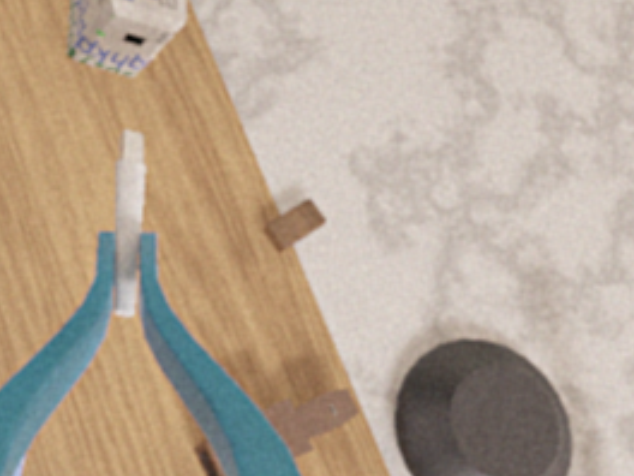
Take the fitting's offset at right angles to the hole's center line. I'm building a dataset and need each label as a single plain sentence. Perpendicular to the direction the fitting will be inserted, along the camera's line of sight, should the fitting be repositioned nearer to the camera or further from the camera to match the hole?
It should be repositioned nearer to the camera.
